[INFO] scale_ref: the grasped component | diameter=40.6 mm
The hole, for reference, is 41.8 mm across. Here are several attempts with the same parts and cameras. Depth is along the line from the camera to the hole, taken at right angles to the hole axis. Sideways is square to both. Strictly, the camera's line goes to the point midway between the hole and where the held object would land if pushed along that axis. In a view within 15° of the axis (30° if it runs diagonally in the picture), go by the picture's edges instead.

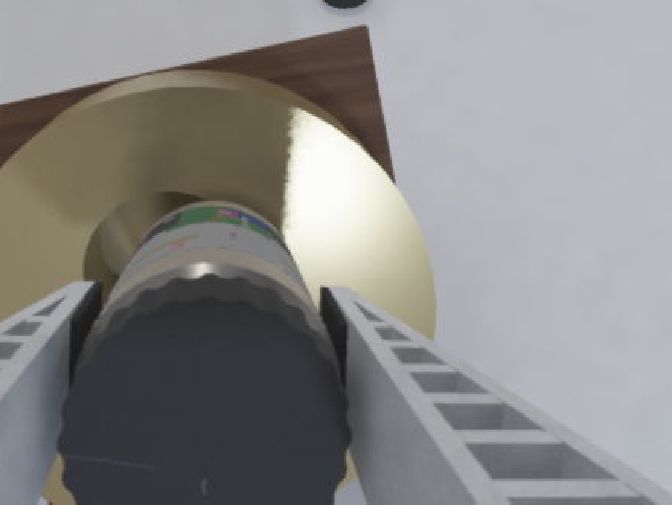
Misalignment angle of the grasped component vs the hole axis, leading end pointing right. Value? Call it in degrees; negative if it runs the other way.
1

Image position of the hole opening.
(168, 271)

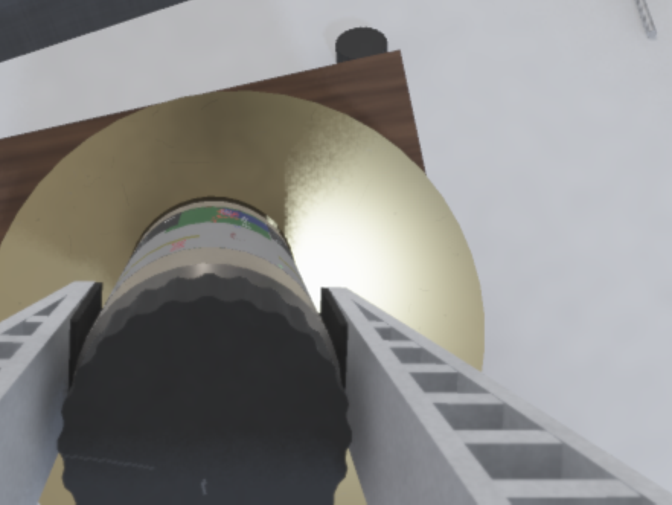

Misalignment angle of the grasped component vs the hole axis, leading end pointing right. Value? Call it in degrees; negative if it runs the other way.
0

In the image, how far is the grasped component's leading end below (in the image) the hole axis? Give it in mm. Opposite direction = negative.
0.0

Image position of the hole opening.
(212, 280)

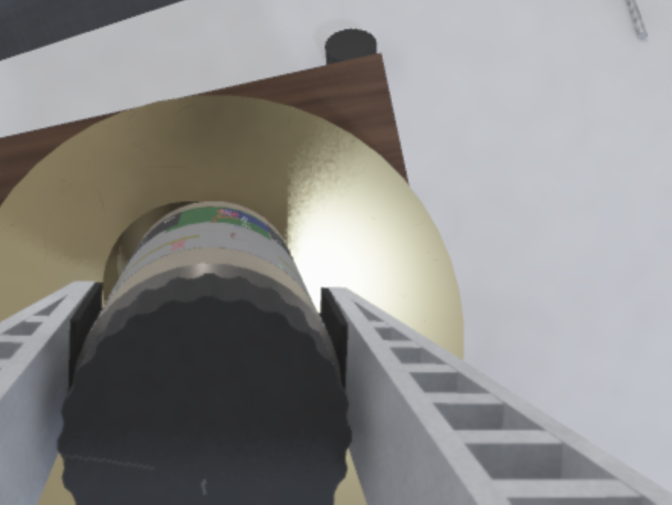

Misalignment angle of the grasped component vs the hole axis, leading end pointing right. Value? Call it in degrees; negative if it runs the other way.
0

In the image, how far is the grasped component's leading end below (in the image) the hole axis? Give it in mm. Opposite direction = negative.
-1.0

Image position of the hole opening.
(189, 286)

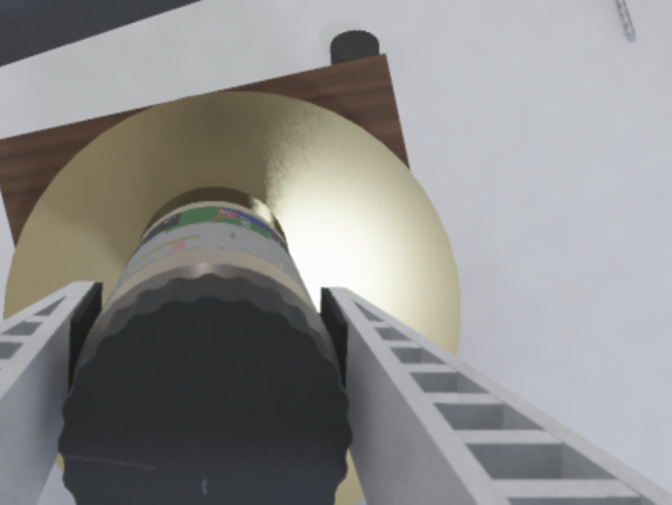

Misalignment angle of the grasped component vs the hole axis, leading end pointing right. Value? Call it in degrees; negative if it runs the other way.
0

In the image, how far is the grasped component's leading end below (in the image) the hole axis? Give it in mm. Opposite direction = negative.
0.1

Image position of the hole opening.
(214, 263)

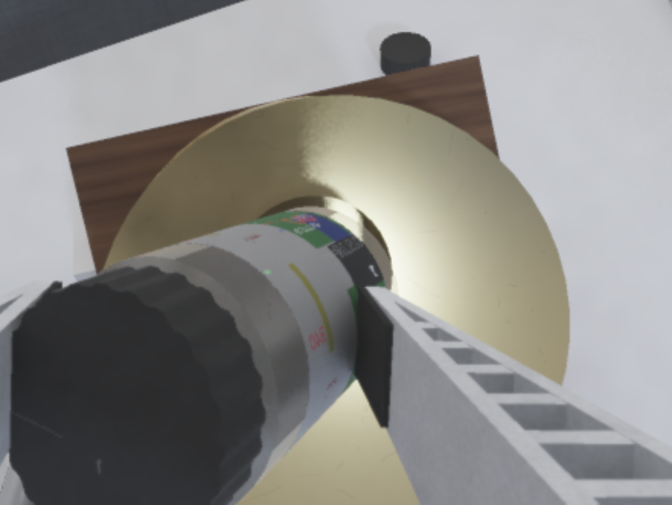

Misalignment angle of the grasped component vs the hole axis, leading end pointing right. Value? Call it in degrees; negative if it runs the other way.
25

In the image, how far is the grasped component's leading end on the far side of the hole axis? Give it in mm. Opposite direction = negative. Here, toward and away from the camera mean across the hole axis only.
-0.3

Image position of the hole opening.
(313, 276)

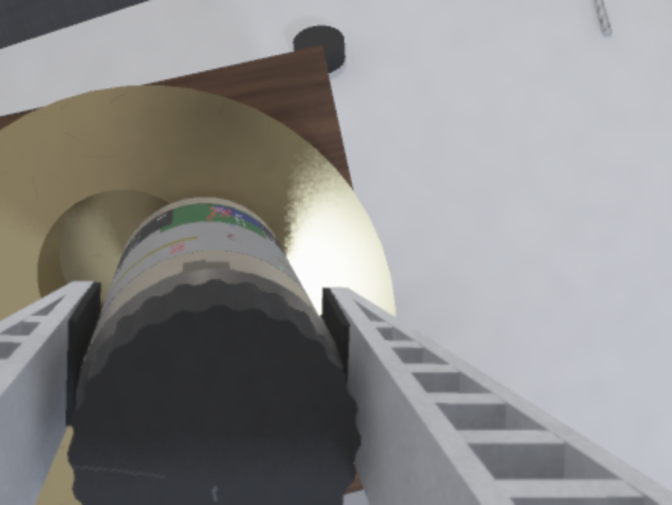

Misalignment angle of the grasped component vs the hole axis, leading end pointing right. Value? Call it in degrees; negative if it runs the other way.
-3

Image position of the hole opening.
(123, 273)
